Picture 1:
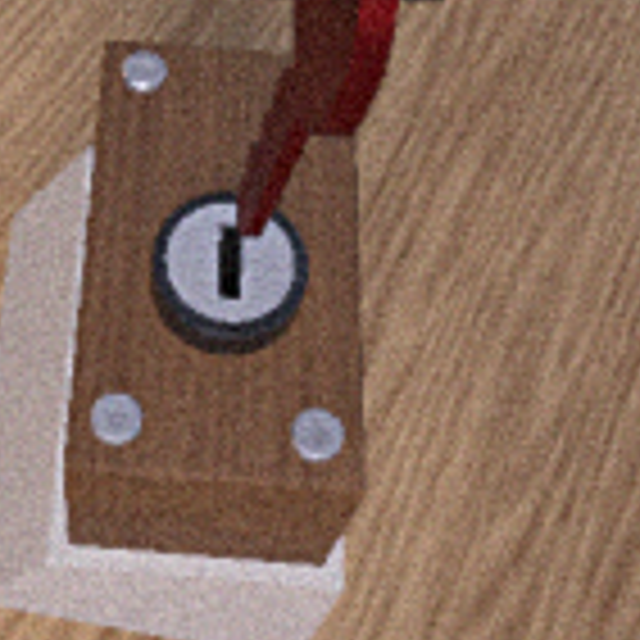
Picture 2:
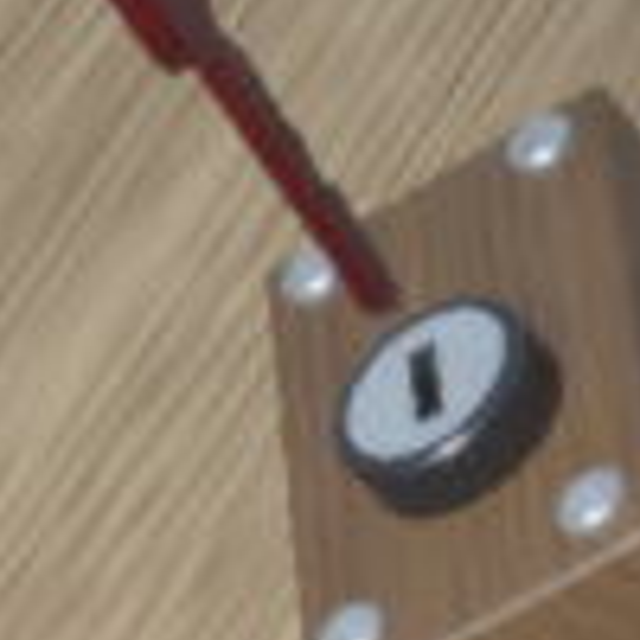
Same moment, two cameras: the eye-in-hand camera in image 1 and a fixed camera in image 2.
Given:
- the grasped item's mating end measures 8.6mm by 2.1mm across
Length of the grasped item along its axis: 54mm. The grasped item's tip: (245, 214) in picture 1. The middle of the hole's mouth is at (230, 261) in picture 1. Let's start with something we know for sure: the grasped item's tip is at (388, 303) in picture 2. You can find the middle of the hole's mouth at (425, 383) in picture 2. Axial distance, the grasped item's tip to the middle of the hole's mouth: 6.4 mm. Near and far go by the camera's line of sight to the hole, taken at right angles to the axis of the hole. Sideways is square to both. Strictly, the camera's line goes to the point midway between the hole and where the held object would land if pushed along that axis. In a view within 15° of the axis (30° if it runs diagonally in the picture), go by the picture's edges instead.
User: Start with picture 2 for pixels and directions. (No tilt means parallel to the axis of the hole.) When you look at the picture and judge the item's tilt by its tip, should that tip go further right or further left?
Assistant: The tip should go further right.
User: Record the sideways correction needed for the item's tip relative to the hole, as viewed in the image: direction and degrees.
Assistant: Right, 6.1°
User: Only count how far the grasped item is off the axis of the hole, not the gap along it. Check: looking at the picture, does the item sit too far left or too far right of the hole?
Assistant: Too far right
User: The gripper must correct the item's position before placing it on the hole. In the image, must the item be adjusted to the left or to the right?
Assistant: To the left
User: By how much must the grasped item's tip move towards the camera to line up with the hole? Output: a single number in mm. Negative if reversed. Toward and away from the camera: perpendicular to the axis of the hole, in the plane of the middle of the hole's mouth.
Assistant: 2.2
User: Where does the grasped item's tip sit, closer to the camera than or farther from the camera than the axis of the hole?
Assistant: Farther
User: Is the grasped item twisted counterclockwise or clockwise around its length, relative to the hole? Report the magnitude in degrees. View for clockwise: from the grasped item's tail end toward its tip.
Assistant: 3.0° counterclockwise
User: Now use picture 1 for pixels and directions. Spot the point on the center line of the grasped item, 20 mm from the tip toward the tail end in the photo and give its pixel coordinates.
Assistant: (284, 125)
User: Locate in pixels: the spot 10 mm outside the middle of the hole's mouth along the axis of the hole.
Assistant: (237, 222)
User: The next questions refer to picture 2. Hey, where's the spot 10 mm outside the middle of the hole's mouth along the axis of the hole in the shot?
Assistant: (353, 303)
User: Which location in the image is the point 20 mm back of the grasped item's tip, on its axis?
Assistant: (265, 126)
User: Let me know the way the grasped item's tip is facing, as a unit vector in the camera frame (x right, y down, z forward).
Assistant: [0.39, 0.66, 0.64]
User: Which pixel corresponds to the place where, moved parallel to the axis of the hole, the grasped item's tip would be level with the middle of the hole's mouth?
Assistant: (434, 354)
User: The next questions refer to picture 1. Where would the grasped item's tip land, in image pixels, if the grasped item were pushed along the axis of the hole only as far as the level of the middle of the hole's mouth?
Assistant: (240, 239)
